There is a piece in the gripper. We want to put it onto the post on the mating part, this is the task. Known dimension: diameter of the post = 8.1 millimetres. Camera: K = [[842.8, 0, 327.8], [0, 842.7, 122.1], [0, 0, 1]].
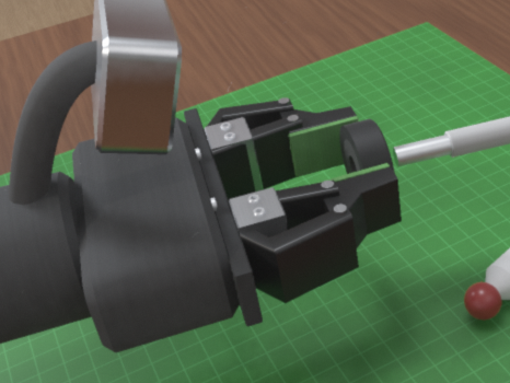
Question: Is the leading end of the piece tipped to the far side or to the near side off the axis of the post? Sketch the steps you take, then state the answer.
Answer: If it were straight, the piece would be seen about 80° from end-on
It's seen about 76° from end-on
Its rear end leans 80 - 76 = 4° to the near side, so its leading end points to the far side
Answer: Far side
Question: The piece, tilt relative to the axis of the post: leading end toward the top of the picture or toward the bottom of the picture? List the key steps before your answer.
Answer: Leading end at x=381, y=159
10 mm back along its center line: x=357, y=166
If it were straight, that would be at x=357, y=165
The difference has a component of 1.0 px toward the bottom of the picture
At about 2.53 px/mm, that's 1.0 / 2.53 = 0.4 mm
Its rear end leans asin(0.4 / 10) = 2° that way, so its leading end points toward the top of the picture
Answer: Up
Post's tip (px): x=395, y=157
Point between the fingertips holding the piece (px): x=374, y=160
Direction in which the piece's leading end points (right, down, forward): [0.95, -0.25, 0.19]
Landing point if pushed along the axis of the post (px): x=394, y=156
